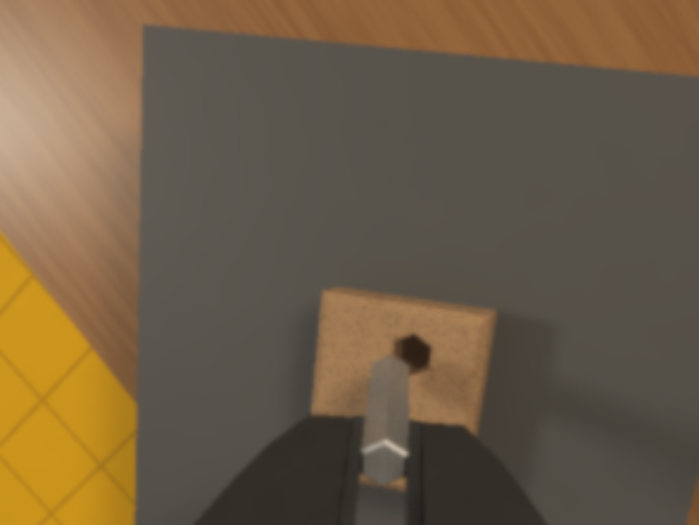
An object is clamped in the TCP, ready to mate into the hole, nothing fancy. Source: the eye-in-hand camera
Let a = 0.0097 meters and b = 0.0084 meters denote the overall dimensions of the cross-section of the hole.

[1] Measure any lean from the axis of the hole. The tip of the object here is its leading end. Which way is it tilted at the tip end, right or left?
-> left
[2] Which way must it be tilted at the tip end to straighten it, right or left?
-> right
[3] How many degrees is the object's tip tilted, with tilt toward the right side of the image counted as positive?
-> -11°
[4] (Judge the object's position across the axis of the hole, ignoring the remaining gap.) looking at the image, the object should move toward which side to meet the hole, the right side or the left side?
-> the right side
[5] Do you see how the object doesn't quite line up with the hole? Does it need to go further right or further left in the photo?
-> It needs to go further right.
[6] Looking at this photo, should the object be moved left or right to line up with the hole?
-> It should be moved right.
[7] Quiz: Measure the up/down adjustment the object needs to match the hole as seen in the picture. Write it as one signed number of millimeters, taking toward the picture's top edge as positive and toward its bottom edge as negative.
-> +2.6 mm
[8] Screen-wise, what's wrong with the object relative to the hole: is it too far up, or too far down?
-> It's too far down on the screen.
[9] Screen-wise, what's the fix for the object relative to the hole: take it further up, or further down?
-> Take it further up on the screen.
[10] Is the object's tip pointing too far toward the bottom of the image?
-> No
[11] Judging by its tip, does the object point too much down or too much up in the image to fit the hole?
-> up
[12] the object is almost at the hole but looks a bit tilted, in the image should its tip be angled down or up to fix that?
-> its tip should be angled down.
